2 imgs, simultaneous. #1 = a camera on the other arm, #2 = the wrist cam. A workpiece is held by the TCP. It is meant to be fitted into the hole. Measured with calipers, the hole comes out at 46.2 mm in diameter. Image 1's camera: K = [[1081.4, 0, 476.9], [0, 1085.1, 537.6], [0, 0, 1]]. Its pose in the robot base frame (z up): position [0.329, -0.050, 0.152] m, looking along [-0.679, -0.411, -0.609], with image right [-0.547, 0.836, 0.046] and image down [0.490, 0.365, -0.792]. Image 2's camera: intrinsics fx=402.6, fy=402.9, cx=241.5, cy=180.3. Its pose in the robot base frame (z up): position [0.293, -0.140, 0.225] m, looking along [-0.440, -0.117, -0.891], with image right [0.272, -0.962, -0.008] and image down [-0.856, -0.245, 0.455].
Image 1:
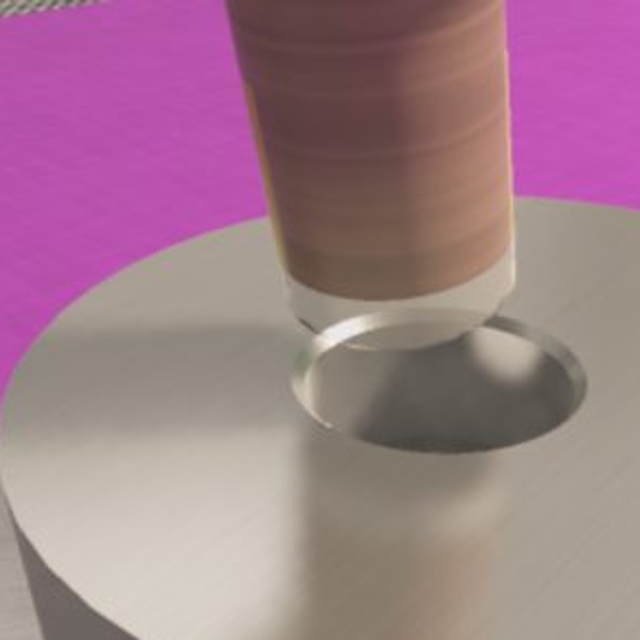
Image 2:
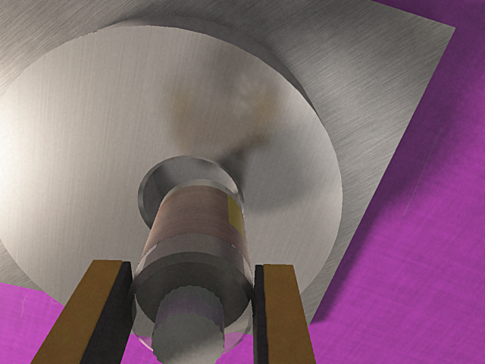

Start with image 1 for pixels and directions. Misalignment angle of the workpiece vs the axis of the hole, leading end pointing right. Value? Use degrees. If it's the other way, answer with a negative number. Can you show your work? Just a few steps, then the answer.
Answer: Leading end at (402, 291)
30 mm back along its center line: (379, 108)
If it were straight, that would be at (403, 99)
The difference has a component of 22.7 px left
At about 6.97 px/mm, that's 22.7 / 6.97 = 3.3 mm
Its back end leans asin(3.3 / 30) = 6° that way, so its leading end points right
Answer: 6
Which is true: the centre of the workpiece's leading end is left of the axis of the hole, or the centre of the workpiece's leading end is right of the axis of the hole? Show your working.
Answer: Leading end at (402, 291), hole at (440, 372)
Gap along the axis ≈ 14.3 mm
Pushed straight in, it lands at (401, 370)
Its miss has a component of 38.5 px left
Scale that way ≈ 5.88 px/mm
Offset = 38.5 / 5.88 = 6.5 mm
Answer: Left
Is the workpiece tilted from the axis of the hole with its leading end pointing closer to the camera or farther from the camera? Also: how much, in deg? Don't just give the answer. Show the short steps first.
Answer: If it were straight, the workpiece would be seen about 65° from end-on
It's seen about 58° from end-on
Its back end leans 65 - 58 = 7° closer to the camera, so its leading end points farther from the camera
Answer: 7° farther
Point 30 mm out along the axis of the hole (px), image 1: (445, 199)
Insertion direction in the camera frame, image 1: [-0.05, 0.79, 0.61]
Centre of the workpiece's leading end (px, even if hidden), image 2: (201, 217)
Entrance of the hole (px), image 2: (191, 204)
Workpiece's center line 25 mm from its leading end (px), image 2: (198, 244)
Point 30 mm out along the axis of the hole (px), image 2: (182, 242)
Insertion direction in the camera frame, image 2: [0.01, -0.45, 0.89]
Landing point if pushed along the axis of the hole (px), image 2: (204, 201)
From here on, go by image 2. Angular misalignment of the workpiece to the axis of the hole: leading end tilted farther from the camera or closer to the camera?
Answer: Farther
